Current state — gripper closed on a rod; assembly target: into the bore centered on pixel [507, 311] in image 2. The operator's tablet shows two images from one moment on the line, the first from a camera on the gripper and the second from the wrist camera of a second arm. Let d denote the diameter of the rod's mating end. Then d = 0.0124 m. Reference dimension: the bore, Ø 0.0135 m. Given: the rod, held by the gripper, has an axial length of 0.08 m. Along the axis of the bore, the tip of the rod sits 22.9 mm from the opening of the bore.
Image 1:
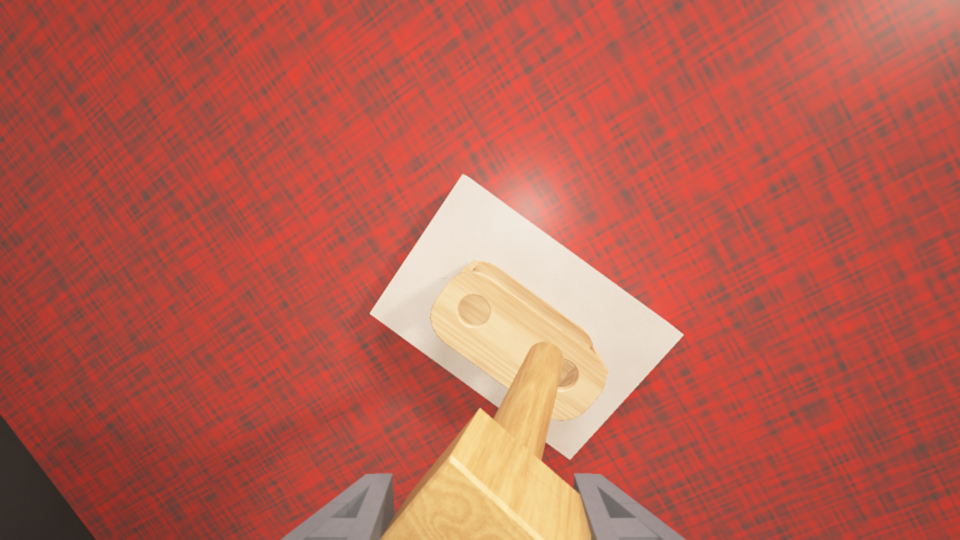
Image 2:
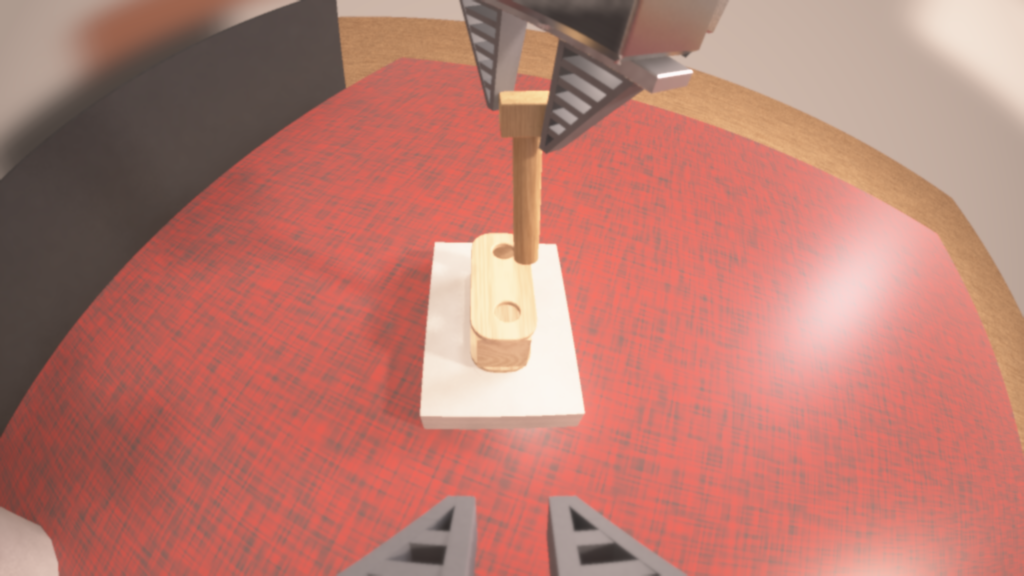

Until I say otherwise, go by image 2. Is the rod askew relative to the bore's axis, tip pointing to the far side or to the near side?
near side

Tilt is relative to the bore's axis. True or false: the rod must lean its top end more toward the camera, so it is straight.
True

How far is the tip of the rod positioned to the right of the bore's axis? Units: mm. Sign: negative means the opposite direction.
+6.1

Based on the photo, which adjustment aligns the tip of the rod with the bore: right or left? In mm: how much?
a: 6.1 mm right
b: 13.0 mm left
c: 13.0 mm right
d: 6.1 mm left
d

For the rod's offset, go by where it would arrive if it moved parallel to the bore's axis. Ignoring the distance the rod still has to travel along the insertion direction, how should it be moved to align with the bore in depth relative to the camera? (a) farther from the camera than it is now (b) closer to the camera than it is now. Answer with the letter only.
b

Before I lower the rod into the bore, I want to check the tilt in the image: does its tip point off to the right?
Yes

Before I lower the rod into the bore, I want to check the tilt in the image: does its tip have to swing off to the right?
No
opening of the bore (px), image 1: (561, 375)
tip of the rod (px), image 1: (545, 359)
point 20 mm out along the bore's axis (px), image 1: (566, 400)
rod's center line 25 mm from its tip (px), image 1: (533, 390)
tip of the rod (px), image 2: (525, 257)
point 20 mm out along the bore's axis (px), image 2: (509, 285)
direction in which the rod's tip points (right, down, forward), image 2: [0.01, 0.77, 0.64]
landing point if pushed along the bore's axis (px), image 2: (521, 287)
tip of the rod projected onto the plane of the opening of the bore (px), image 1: (542, 336)

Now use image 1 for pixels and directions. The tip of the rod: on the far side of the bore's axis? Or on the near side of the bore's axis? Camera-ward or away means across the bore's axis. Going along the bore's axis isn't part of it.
near side
